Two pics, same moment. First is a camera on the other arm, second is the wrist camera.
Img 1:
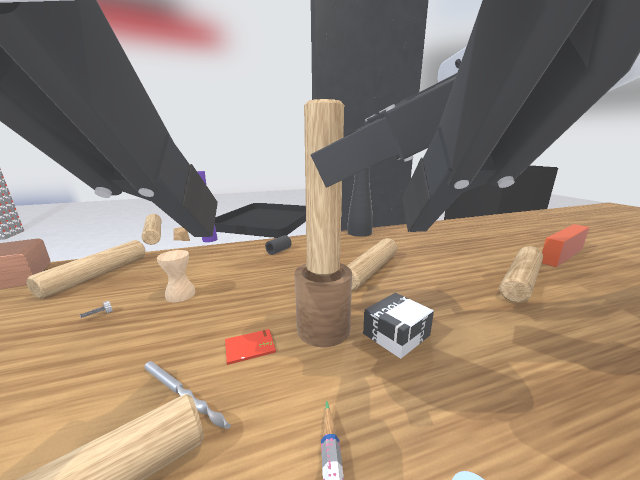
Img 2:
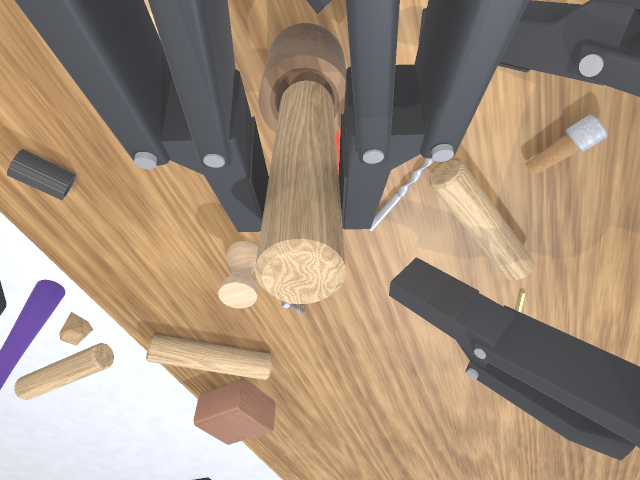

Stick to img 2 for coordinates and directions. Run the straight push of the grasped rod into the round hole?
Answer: Yes. It's lined up and straight, so guide it straight in.
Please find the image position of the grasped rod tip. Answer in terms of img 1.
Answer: [323, 269]
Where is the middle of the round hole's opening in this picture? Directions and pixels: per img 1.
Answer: [323, 272]
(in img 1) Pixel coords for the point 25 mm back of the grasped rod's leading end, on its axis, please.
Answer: [323, 235]
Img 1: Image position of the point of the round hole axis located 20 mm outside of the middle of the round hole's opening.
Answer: [323, 245]
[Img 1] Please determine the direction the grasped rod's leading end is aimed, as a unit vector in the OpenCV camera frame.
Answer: [0.00, 0.94, 0.33]
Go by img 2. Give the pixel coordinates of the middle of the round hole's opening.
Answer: [304, 102]
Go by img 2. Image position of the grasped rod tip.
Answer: [306, 105]
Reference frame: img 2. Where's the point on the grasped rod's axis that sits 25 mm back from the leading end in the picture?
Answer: [305, 131]
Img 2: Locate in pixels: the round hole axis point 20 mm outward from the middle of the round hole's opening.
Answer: [303, 123]
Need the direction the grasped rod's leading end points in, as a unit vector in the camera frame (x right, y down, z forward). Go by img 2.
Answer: [-0.01, -0.65, 0.76]
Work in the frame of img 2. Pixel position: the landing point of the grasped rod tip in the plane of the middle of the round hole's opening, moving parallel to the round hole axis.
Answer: [306, 102]
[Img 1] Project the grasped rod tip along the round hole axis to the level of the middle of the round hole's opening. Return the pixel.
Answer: [323, 272]
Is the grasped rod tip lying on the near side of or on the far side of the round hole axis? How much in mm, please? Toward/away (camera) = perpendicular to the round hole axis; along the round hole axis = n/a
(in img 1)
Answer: Near side, 1.0 mm
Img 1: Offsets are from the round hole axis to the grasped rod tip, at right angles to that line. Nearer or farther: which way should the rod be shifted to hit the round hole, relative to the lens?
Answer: Farther
